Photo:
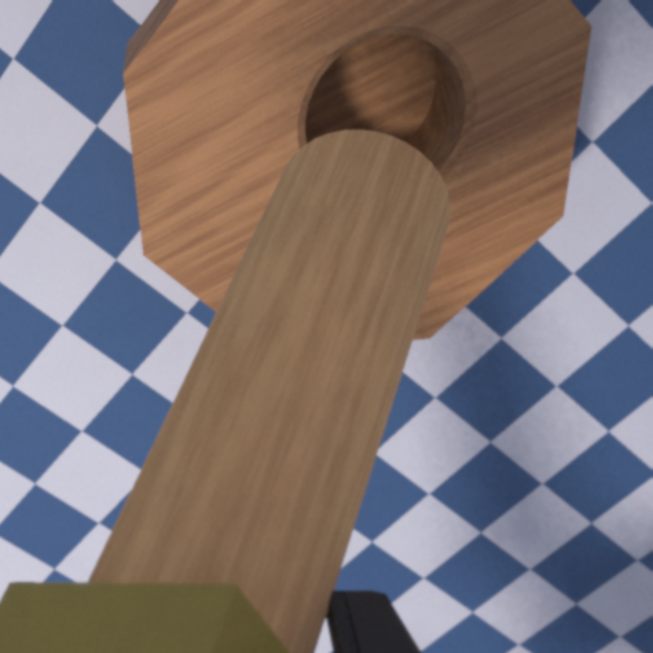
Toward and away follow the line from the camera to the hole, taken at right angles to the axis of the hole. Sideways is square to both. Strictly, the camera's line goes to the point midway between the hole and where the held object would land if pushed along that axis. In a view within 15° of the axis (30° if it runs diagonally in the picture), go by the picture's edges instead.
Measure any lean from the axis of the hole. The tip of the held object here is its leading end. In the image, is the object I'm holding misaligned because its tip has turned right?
Yes

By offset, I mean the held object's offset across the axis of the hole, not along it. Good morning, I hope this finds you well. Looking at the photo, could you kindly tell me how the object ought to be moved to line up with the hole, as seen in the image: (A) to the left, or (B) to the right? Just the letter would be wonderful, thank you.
B

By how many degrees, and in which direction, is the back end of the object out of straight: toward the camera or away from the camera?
3°, away from the camera
